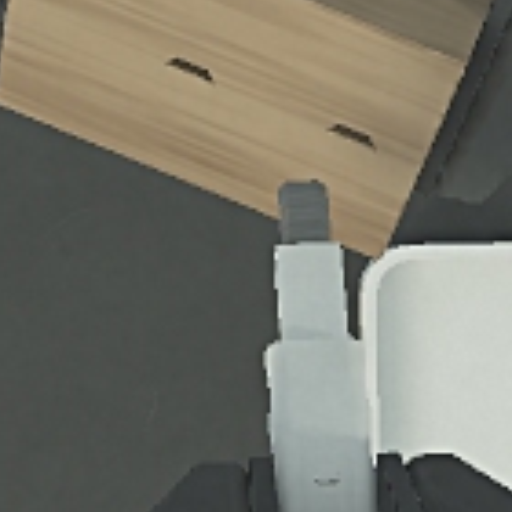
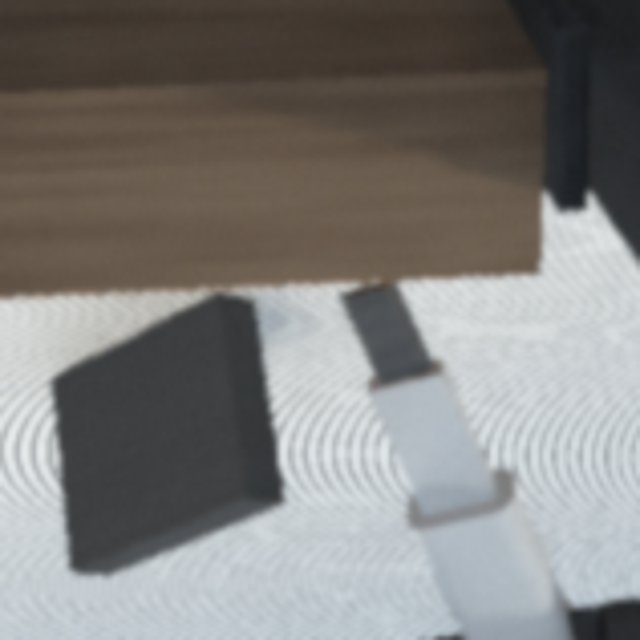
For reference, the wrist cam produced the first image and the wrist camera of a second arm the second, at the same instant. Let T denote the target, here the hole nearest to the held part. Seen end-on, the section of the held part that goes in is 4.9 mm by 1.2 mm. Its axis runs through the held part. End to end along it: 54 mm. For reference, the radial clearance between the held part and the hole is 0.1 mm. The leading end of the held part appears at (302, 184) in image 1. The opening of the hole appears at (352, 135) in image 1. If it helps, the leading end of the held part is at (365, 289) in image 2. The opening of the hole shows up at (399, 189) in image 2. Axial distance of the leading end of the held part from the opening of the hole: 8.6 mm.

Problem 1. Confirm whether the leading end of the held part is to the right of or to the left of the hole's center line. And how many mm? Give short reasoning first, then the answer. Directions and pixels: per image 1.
Tip at (302, 184), hole at (352, 135)
Gap along the axis ≈ 8.6 mm
Pushed straight in, it lands at (328, 126)
Its miss has a component of 25.9 px to the left
Scale that way ≈ 9.85 px/mm
Offset = 25.9 / 9.85 = 2.6 mm
Answer: 2.6 mm left
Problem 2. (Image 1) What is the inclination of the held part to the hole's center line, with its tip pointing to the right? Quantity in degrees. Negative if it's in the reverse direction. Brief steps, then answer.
Tip at (302, 184)
30 mm back along its center line: (321, 441)
If it were straight, that would be at (200, 412)
The difference has a component of 123.0 px to the right
At about 11.13 px/mm, that's 123.0 / 11.13 = 11.1 mm
Its rear end leans asin(11.1 / 30) = 22° that way, so its tip points to the left
Answer: -22
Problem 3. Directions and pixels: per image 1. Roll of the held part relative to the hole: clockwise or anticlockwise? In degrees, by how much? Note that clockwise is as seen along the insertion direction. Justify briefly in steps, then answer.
Across its tip, its midline runs from (278, 184) to (326, 183)
Matched to the hole, that would run from (279, 181) to (325, 186)
So it's rolled about 12° anticlockwise
Answer: 12° anticlockwise
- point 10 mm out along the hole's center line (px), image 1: (323, 203)
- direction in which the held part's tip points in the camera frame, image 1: [-0.03, -0.83, 0.56]
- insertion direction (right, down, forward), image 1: [0.33, -0.74, 0.59]
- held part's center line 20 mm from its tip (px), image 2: (456, 490)
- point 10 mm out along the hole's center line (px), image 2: (399, 304)
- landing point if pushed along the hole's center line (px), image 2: (365, 190)
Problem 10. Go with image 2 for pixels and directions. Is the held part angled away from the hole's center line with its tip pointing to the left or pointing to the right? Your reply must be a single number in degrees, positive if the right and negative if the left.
-21
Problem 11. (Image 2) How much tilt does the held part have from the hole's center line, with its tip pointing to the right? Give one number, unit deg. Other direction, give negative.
-21
